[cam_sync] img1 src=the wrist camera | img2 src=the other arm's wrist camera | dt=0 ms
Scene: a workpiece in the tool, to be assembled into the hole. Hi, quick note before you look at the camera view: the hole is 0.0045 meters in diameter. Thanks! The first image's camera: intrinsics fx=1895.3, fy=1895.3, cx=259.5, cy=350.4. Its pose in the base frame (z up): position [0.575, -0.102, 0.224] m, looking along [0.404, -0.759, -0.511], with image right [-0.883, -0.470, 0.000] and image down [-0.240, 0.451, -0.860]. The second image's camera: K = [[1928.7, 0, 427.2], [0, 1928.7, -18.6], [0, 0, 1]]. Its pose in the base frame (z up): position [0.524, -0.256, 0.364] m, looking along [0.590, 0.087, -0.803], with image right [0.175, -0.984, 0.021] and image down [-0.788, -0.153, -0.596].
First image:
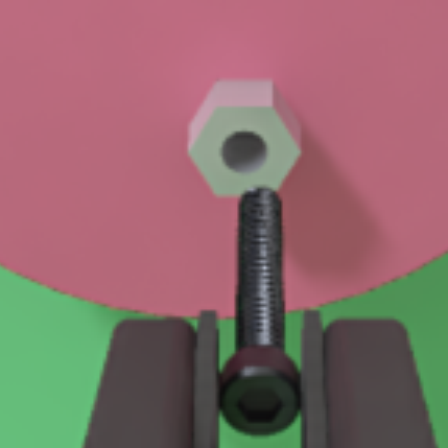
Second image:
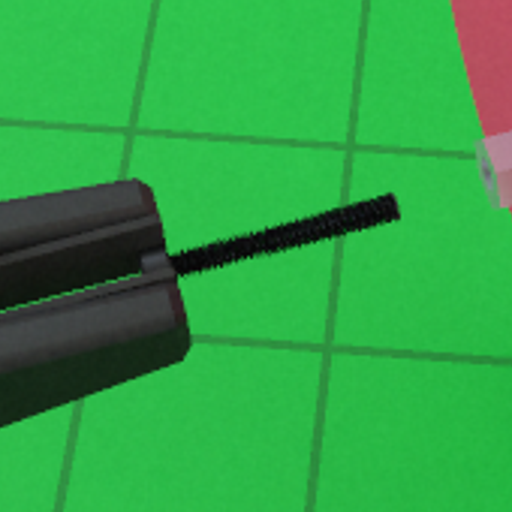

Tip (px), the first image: (260, 204)
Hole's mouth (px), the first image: (244, 152)
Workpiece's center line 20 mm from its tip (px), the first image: (260, 316)
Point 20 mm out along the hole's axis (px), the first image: (242, 250)
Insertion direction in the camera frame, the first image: [0.00, -0.51, 0.86]
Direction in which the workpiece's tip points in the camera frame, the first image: [0.00, -0.51, 0.86]
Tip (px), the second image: (396, 206)
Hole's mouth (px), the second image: (487, 174)
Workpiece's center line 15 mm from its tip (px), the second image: (282, 236)
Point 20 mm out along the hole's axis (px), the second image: (339, 214)
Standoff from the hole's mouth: 13 mm
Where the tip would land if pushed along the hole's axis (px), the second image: (491, 180)
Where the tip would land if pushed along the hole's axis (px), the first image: (260, 144)

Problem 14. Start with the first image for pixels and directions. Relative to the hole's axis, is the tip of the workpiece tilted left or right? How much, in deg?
0°

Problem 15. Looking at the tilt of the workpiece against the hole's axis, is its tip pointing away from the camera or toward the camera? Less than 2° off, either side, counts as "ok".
ok

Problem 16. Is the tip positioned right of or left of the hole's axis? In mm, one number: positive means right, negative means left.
1

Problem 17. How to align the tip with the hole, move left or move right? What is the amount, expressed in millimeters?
Left, 1 mm
